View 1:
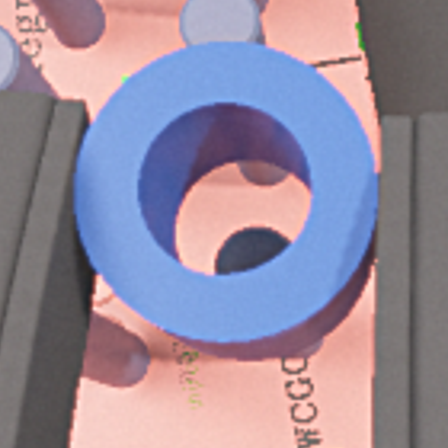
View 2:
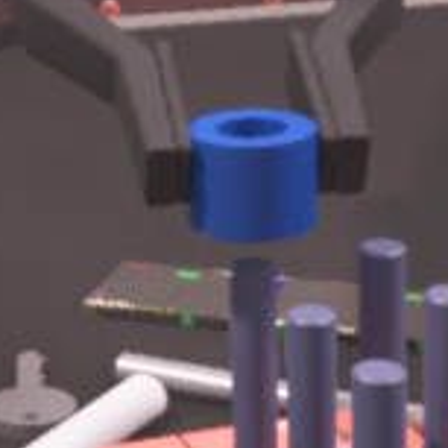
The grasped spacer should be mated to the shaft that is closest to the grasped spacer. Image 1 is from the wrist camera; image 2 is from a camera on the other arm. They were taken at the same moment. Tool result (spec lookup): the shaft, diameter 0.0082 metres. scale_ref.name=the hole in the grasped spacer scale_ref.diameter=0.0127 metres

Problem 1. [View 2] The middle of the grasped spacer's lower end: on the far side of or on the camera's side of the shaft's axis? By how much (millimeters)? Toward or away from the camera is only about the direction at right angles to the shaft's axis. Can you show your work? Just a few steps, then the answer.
Leading end at [253, 221], shaft at [252, 264]
Gap along the axis ≈ 8.8 mm
Pushed straight on, it lands at [253, 267]
Its miss has a component of 3.3 px towards the camera
Scale that way ≈ 1.99 px/mm
Offset = 3.3 / 1.99 = 1.7 mm
Answer: camera's side, 1.7 mm
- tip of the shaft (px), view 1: [256, 267]
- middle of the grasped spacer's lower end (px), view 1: [248, 232]
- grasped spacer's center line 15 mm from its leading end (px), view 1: [228, 195]
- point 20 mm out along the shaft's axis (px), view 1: [231, 227]
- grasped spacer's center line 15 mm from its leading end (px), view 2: [251, 142]
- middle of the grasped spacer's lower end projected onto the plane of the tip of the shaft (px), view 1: [258, 250]
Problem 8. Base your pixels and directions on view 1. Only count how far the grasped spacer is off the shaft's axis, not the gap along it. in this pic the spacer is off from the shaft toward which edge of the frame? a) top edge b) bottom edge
a
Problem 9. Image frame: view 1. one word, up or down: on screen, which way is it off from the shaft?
up
